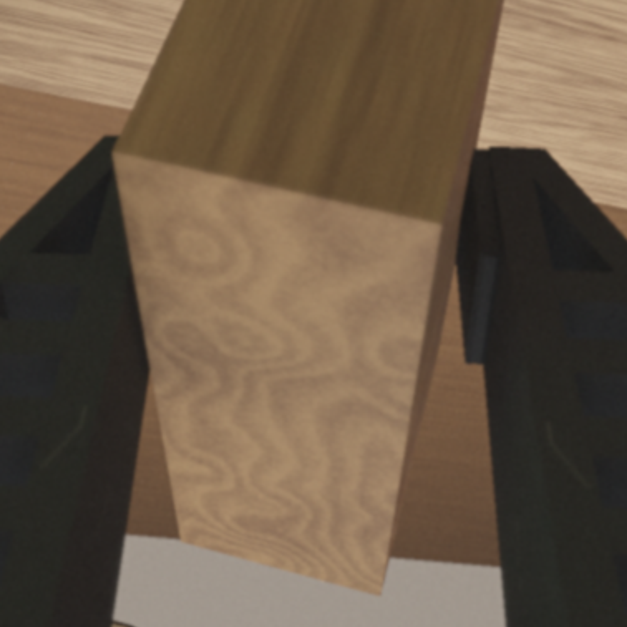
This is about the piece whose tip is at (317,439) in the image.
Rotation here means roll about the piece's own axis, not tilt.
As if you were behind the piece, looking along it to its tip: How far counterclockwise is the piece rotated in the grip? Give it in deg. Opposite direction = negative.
-13
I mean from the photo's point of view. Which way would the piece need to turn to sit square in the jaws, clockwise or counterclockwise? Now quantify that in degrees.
13° counterclockwise
